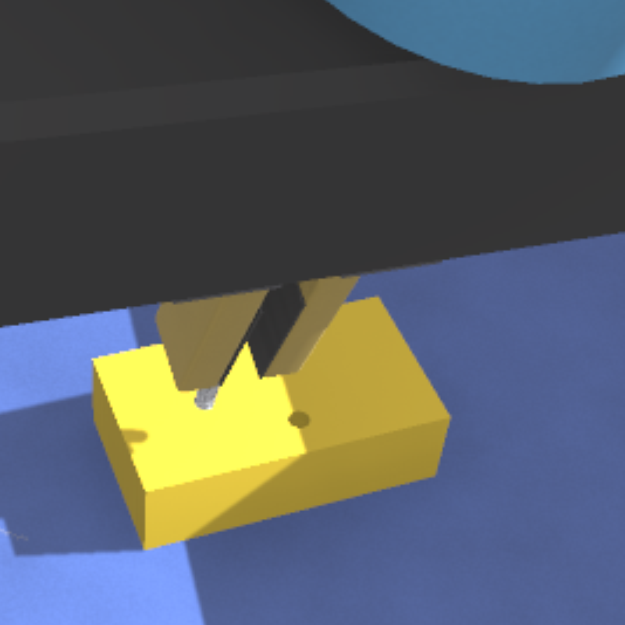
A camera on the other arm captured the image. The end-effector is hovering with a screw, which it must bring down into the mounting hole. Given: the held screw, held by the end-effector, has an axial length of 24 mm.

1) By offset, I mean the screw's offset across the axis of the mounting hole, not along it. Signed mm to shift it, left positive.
-19.2 mm
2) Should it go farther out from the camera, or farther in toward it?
Farther out from the camera, 6.8 mm.
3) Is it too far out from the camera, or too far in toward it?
Too far in toward the camera, 6.8 mm.
